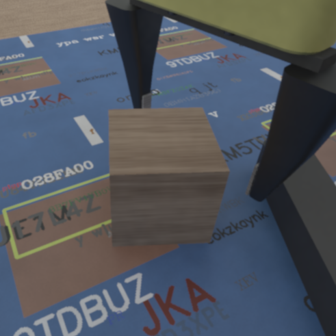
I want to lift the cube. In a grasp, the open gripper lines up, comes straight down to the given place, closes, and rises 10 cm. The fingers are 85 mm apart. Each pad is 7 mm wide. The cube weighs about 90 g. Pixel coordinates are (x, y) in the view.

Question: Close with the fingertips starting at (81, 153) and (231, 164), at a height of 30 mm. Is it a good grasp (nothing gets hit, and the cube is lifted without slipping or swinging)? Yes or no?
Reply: Yes
